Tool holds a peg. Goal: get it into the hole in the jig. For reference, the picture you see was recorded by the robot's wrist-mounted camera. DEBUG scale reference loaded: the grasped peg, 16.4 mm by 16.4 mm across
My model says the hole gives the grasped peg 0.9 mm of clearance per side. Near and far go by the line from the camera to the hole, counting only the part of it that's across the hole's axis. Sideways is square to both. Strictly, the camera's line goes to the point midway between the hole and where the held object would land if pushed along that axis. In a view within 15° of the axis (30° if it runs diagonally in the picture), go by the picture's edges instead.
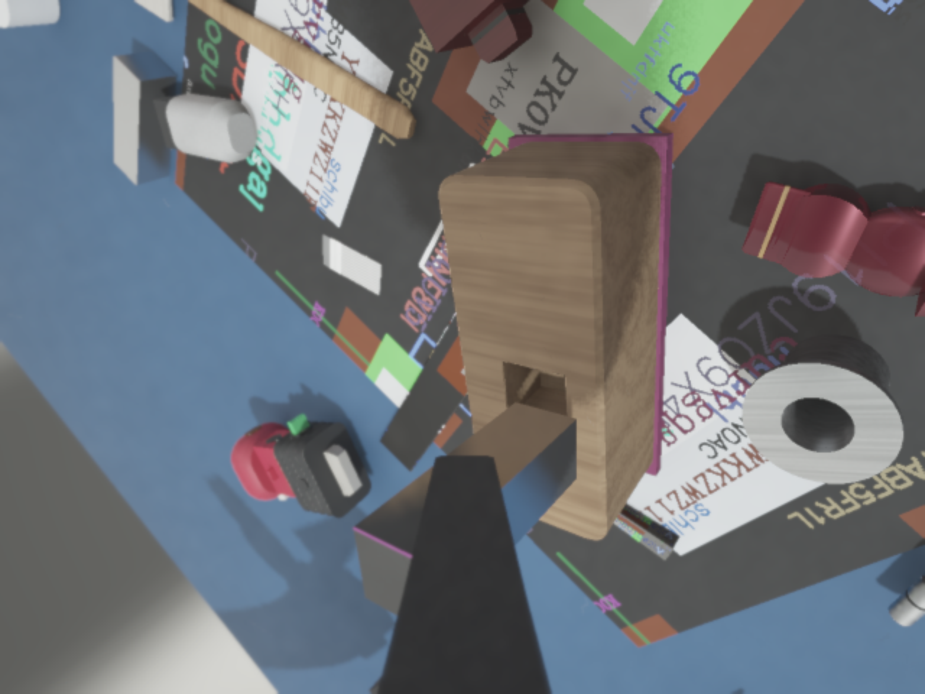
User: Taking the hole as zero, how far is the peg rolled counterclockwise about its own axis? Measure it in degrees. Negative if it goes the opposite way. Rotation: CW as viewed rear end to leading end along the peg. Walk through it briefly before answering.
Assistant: Across its leading end, its midline runs from x=517, y=431 to x=577, y=449
Matched to the hole, that would run from x=517, y=430 to x=577, y=449
So it's rolled about 1° counterclockwise
Final answer: 1
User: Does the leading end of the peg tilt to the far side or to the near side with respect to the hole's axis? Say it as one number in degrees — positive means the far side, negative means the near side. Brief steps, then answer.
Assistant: If it were straight, the peg would be seen about 47° from end-on
It's seen about 42° from end-on
Its rear end leans 47 - 42 = 5° to the near side, so its leading end points to the far side
Final answer: 5
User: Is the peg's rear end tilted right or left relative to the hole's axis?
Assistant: left
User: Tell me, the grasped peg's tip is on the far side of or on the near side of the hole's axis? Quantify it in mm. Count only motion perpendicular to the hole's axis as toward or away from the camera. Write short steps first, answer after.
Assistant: Leading end at x=546, y=439, hole at x=534, y=398
Gap along the axis ≈ 12.6 mm
Pushed straight in, it lands at x=570, y=412
Its miss has a component of 13.9 px to the near side
Scale that way ≈ 2.74 px/mm
Offset = 13.9 / 2.74 = 5.1 mm
Final answer: near side, 5.1 mm
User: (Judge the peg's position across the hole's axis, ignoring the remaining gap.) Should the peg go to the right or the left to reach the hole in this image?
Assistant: The left
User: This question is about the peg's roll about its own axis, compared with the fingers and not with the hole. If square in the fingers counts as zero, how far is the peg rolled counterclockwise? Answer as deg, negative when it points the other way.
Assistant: 10
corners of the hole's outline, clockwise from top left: x=502, y=361, x=564, y=376, x=567, y=435, x=508, y=418
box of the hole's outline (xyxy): [502, 361, 567, 435]
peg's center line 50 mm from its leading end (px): x=409, y=564
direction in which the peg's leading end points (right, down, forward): [0.59, -0.35, 0.72]
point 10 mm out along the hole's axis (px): x=514, y=418
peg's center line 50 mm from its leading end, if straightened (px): x=415, y=588
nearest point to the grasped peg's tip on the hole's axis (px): x=509, y=424
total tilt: 7 deg
